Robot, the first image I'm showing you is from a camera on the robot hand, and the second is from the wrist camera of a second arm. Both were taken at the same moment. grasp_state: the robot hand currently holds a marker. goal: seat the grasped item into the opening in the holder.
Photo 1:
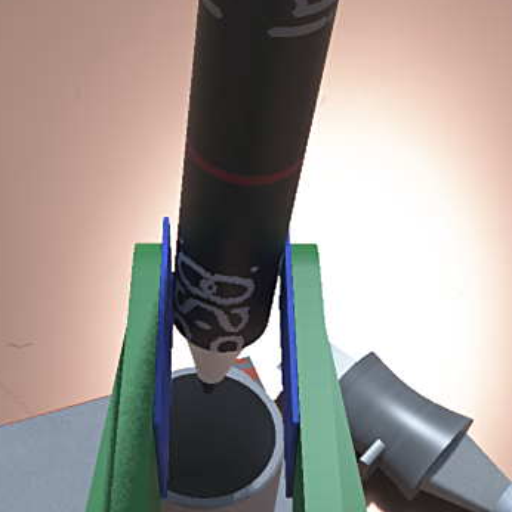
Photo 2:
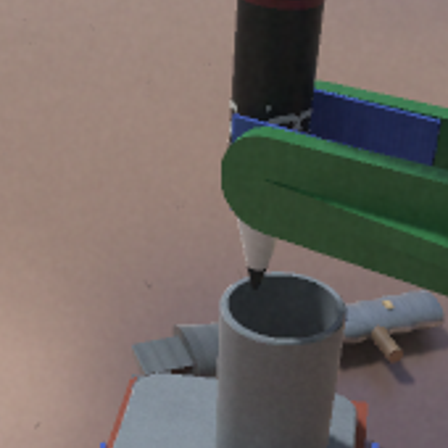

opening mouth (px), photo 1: (203, 432)
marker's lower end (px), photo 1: (208, 390)
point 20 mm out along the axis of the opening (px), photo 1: (208, 355)
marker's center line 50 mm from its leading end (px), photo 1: (244, 151)
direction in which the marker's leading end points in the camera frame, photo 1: [-0.10, 0.63, 0.77]
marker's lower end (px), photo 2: (255, 287)
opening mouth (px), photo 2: (283, 305)
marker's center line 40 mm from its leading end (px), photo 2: (274, 72)
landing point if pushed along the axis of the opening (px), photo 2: (254, 294)
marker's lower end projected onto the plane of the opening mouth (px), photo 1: (207, 395)

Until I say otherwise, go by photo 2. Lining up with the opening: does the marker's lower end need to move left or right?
right

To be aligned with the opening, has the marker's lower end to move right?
yes

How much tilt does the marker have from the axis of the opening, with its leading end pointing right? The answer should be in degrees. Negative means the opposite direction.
-1.3

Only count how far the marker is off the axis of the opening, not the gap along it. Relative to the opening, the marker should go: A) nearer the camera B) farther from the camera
A

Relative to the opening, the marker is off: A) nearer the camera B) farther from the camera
B

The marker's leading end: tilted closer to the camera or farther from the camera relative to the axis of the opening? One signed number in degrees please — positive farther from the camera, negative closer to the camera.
-2.6

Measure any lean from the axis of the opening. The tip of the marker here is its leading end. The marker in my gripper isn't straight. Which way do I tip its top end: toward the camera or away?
Toward the camera.

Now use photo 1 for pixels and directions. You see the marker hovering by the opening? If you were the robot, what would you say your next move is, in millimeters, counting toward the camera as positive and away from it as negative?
+6.5 mm

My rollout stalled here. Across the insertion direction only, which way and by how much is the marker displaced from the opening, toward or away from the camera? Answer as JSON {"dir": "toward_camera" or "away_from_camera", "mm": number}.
{"dir": "away_from_camera", "mm": 6.5}

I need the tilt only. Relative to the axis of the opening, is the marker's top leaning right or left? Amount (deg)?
right, 2.9°
